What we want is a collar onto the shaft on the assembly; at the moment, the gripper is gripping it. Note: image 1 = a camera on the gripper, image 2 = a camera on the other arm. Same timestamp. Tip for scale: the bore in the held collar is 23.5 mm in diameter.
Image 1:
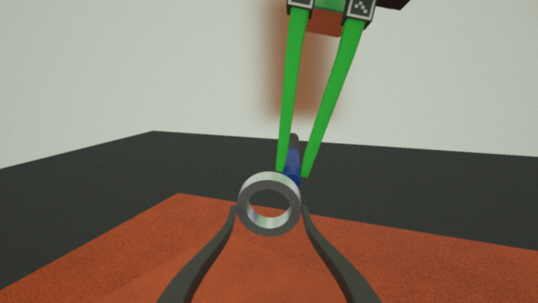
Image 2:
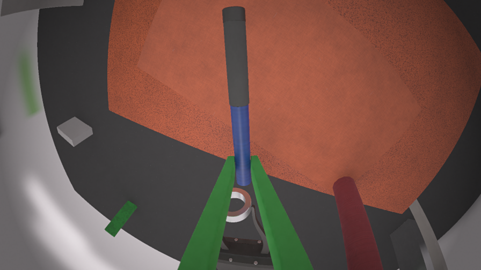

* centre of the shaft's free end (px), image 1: (291, 182)
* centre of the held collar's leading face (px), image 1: (269, 199)
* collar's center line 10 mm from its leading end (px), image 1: (268, 208)
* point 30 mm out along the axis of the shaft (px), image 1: (290, 202)
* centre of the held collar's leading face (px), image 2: (232, 201)
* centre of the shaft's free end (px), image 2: (243, 180)
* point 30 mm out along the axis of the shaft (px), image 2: (245, 204)
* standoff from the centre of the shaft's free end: 27.6 mm
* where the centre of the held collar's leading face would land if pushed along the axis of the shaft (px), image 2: (229, 179)
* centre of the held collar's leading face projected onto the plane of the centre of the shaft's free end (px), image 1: (273, 181)
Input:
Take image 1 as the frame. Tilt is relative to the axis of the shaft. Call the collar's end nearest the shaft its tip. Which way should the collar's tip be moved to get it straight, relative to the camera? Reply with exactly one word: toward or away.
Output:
away
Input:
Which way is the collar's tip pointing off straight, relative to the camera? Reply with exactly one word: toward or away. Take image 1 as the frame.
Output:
toward
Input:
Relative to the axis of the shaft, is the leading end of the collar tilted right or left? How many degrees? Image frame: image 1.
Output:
left, 0.6°
